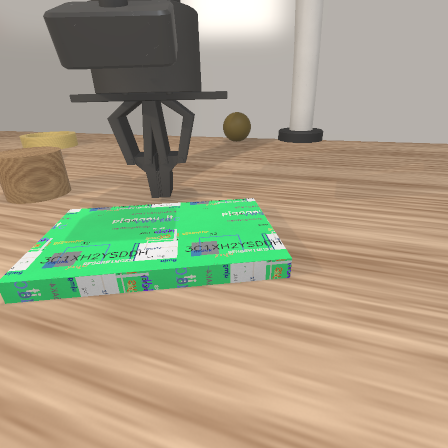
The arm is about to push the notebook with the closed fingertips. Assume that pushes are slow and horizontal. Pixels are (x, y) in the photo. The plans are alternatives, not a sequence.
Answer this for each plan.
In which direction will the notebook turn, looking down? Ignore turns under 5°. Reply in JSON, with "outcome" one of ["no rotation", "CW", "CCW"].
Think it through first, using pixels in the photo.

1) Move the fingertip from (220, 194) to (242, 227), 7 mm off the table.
Center of mass: (161, 237)
Looking along the push, its line passes 55 mm left of the center of mass.
Pushing on the left turns it clockwise.
Answer: {"outcome": "CW"}

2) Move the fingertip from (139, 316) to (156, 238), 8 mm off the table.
Center of mass: (161, 237)
Looking along the push, its line passes 2 mm left of the center of mass.
That leaves almost no lever to turn it.
Answer: {"outcome": "no rotation"}

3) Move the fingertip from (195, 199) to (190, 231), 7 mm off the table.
Center of mass: (161, 237)
Looking along the push, its line passes 19 mm left of the center of mass.
Pushing on the left turns it clockwise.
Answer: {"outcome": "CW"}

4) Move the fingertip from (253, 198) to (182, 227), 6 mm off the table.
Center of mass: (161, 237)
Looking along the push, its line passes 2 mm right of the center of mass.
The fingertip meets that side 52° from head-on, so it slides along it, and the force ends up left of the center of mass.
That turns it clockwise.
Answer: {"outcome": "CW"}

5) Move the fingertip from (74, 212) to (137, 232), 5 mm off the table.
Center of mass: (161, 237)
Looking along the push, its line passes 1 mm right of the center of mass.
The fingertip meets that side 52° from head-on, so it slides along it, and the force ends up right of the center of mass.
That turns it counterclockwise.
Answer: {"outcome": "CCW"}

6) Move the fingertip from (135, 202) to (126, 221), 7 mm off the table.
Center of mass: (161, 237)
Looking along the push, its line passes 27 mm right of the center of mass.
Pushing on the right turns it counterclockwise.
Answer: {"outcome": "CCW"}
